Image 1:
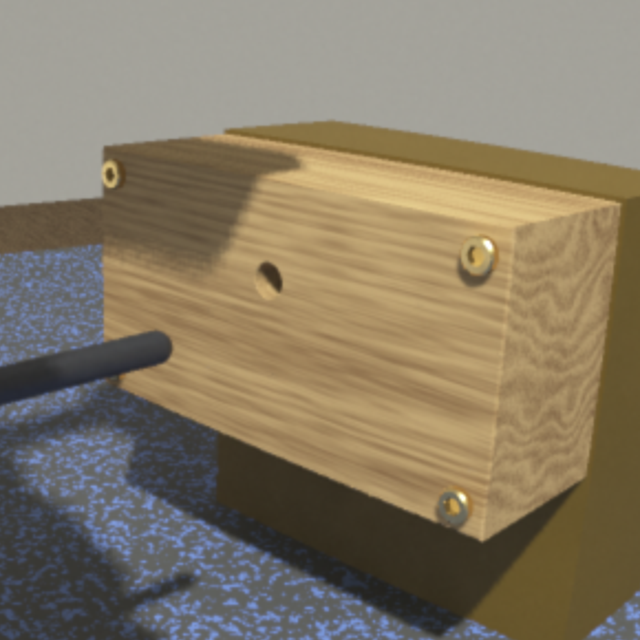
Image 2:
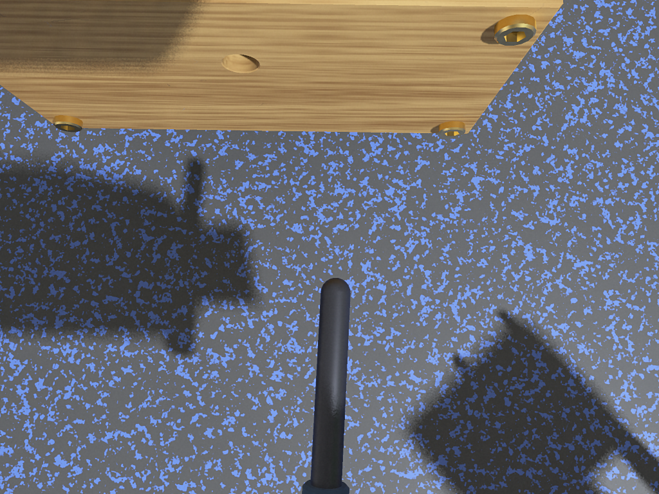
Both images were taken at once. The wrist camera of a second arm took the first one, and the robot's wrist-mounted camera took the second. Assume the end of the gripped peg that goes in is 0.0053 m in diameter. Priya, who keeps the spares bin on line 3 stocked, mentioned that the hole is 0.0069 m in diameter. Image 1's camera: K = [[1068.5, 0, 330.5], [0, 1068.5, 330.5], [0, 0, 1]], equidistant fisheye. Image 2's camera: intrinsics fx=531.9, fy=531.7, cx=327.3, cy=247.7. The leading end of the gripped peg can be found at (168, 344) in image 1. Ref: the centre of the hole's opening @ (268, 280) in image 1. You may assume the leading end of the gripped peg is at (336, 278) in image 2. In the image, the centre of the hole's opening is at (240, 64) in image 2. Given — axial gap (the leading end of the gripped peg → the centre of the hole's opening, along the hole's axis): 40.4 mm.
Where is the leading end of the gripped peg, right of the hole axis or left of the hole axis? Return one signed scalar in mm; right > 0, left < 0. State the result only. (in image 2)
18.5

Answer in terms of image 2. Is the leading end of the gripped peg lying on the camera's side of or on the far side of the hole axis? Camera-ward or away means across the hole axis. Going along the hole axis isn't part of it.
Camera's side

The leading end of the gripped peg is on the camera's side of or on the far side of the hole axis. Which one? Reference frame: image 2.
Camera's side

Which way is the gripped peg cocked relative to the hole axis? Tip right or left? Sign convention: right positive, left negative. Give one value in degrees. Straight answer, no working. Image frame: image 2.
2

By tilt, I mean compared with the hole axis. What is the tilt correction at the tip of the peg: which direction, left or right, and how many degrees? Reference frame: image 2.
Left, 2°

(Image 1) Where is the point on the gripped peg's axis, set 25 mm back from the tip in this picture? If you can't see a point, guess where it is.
(27, 379)

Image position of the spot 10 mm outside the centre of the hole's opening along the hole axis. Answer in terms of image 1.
(229, 289)

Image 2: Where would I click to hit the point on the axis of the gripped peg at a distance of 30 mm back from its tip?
(327, 455)

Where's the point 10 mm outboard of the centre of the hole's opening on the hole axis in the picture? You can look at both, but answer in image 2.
(238, 114)

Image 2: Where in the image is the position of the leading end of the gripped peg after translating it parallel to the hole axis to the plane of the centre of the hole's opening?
(339, 63)

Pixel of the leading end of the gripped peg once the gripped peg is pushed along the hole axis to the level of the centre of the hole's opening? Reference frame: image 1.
(343, 298)
